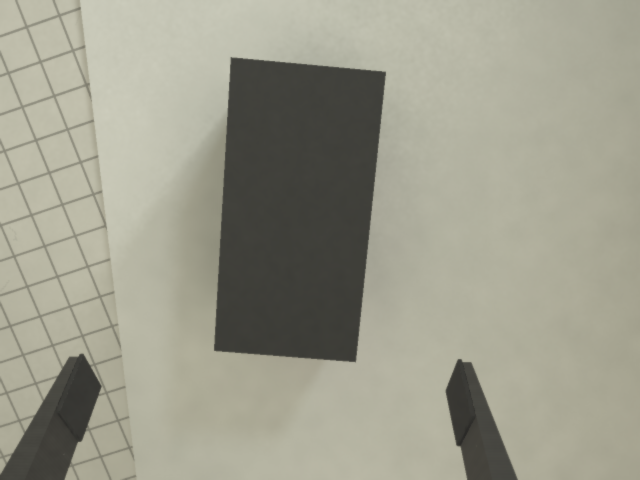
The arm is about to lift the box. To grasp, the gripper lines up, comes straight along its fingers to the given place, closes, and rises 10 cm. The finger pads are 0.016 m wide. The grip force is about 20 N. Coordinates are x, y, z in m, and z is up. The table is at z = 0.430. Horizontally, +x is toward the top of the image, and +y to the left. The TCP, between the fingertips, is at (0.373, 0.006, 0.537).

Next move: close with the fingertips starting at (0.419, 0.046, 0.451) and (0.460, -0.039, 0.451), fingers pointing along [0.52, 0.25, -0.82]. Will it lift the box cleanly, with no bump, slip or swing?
Yes
